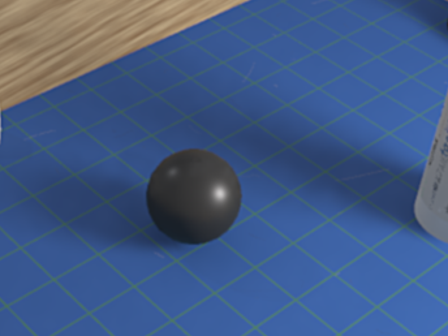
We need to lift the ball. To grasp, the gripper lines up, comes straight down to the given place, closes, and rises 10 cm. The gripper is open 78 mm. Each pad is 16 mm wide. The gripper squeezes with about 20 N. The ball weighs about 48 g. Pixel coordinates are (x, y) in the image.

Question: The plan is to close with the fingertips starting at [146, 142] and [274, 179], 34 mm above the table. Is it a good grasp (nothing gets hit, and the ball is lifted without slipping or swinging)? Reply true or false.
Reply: false
